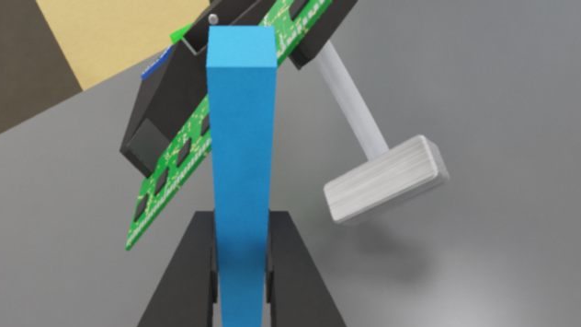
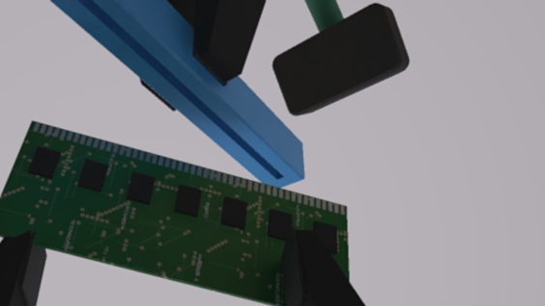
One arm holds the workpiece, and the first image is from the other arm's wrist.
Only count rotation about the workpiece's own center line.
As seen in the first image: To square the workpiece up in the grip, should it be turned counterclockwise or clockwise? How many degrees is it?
Clockwise, 11.8 degrees

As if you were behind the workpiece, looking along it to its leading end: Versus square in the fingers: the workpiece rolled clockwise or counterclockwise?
Clockwise

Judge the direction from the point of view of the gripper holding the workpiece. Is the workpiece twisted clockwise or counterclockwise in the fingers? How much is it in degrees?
Clockwise, 11.8 degrees
